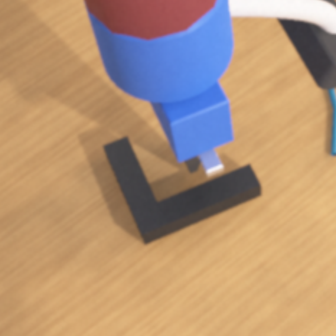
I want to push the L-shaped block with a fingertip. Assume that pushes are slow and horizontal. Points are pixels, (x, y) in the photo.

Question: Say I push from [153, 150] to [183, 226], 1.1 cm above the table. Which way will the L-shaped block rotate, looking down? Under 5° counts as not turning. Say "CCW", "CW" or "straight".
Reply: straight
